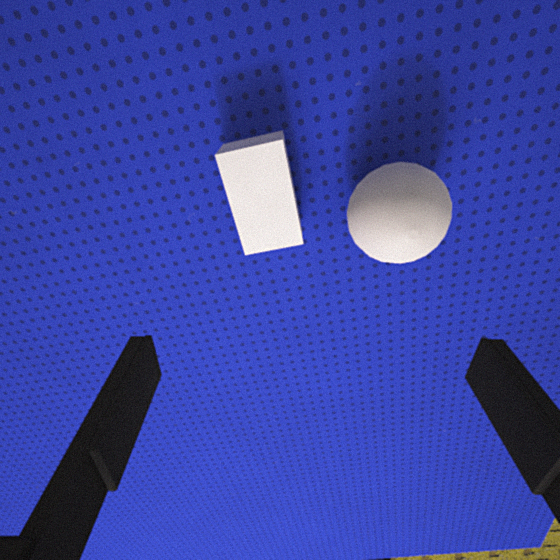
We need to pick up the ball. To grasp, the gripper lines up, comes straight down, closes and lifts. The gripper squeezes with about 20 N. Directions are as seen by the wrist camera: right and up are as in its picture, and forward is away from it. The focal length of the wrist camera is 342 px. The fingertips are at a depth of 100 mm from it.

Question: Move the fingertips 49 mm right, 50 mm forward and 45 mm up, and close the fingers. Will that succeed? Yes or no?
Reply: No

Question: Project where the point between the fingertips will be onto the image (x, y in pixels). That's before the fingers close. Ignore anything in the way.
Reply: (414, 228)

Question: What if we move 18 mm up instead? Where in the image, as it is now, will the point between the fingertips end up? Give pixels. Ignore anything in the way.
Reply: (315, 296)

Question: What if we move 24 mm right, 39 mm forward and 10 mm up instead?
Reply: (363, 310)

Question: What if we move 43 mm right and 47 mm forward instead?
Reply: (402, 331)

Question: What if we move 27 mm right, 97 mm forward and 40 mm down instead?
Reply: (344, 387)
